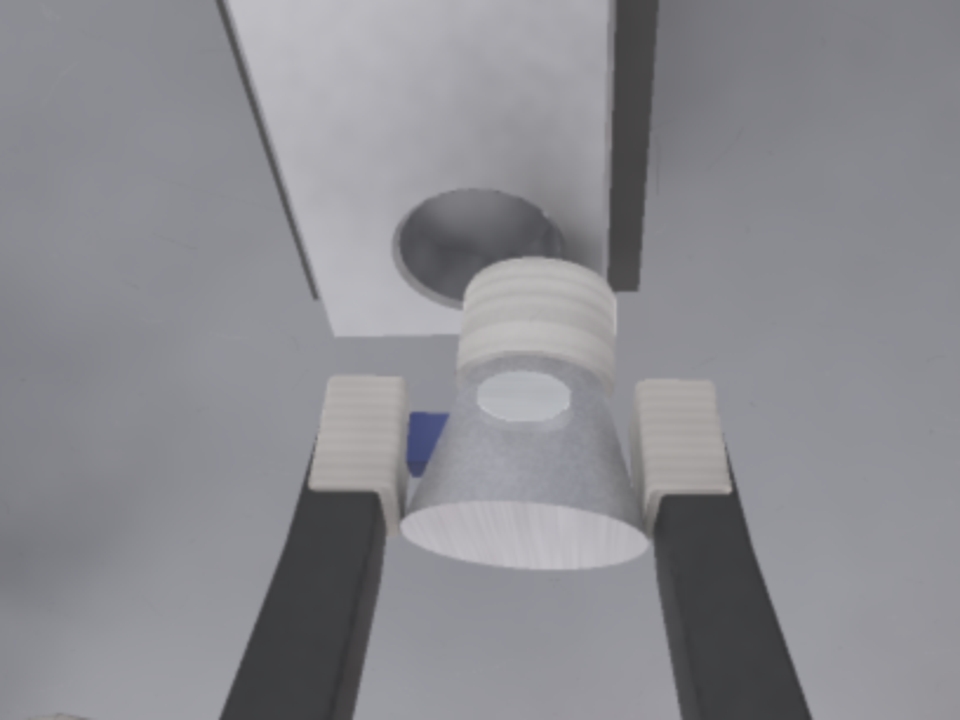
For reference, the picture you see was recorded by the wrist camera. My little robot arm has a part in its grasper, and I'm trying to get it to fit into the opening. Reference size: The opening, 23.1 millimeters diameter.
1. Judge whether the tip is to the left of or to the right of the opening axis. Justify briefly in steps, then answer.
Tip at [540, 296], opening at [479, 254]
Gap along the axis ≈ 2.9 mm
Pushed straight in, it lands at [540, 281]
Its miss has a component of 62.3 px to the right
Scale that way ≈ 6.86 px/mm
Offset = 62.3 / 6.86 = 9.1 mm
Final answer: Right
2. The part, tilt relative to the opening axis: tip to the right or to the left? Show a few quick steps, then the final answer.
Tip at [540, 296]
30 mm back along its center line: [526, 496]
If it were straight, that would be at [542, 476]
The difference has a component of 13.4 px to the left
At about 7.9 px/mm, that's 13.4 / 7.9 = 1.7 mm
Its tail end leans asin(1.7 / 30) = 3° that way, so its tip points to the right
Final answer: Right
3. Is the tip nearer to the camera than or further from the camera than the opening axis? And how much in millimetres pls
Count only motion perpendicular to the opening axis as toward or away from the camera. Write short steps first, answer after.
Tip at [540, 296], opening at [479, 254]
Gap along the axis ≈ 2.9 mm
Pushed straight in, it lands at [540, 281]
Its miss has a component of 25.1 px further from the camera
Scale that way ≈ 4.76 px/mm
Offset = 25.1 / 4.76 = 5.3 mm
Final answer: 5.3 mm further
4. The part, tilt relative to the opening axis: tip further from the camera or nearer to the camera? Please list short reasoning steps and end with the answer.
If it were straight, the part would be seen about 48° from end-on
It's seen about 60° from end-on
Its tail end leans 60 - 48 = 12° further from the camera, so its tip points nearer to the camera
Final answer: Nearer
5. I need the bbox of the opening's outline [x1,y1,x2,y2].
[398, 194, 559, 307]
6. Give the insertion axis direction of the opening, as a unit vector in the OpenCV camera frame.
[0.00, -0.74, 0.67]
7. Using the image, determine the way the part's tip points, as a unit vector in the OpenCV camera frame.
[0.07, -0.86, 0.50]
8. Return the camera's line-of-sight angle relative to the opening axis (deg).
45
